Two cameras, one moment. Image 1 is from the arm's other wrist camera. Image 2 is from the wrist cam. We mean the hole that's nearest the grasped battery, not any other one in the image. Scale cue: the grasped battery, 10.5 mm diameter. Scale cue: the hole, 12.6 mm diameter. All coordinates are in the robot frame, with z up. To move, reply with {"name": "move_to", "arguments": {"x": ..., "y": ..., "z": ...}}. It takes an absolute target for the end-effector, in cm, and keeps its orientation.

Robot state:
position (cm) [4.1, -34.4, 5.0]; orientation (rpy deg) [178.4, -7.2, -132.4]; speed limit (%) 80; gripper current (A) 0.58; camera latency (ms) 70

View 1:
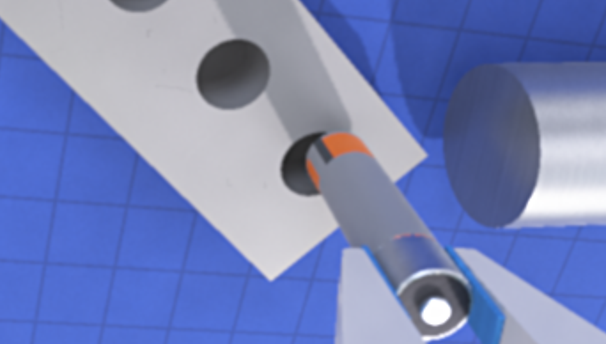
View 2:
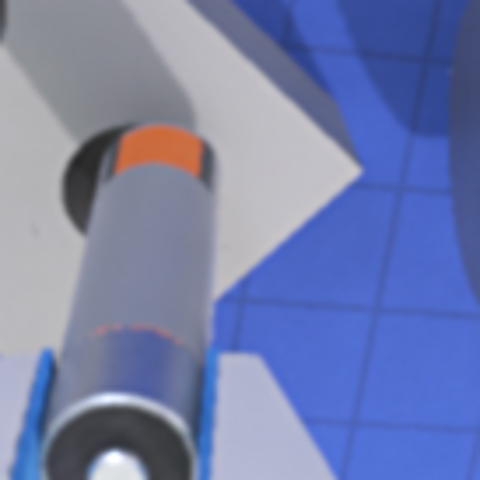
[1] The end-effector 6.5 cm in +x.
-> {"name": "move_to", "arguments": {"x": 10.6, "y": -34.4, "z": 5.0}}
